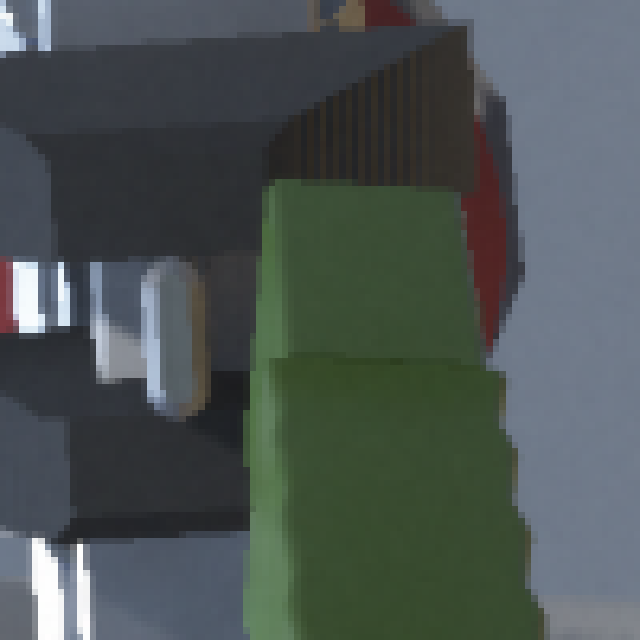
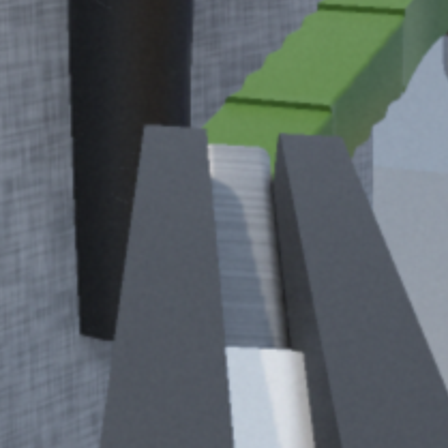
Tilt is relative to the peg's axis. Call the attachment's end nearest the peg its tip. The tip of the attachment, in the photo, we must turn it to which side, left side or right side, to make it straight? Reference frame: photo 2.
right
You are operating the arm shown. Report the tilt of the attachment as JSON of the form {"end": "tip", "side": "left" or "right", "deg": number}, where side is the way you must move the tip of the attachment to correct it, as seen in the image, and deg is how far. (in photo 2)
{"end": "tip", "side": "right", "deg": 21}
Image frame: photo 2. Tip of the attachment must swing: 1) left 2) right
2
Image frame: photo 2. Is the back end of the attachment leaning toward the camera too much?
No
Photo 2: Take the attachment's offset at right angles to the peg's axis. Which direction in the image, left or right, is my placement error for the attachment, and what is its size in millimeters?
Left, 1.6 mm
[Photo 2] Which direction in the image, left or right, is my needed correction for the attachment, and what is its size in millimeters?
Right, 1.6 mm
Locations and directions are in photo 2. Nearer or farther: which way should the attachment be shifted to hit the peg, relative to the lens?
Nearer
